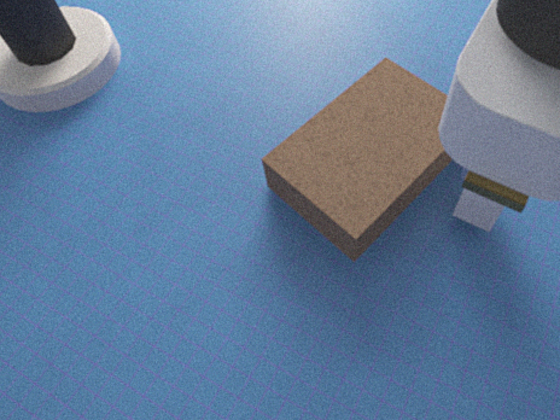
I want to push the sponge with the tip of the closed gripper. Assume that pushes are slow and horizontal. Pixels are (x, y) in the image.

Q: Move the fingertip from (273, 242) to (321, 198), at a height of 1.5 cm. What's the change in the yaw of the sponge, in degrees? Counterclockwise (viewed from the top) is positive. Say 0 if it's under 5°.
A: 0
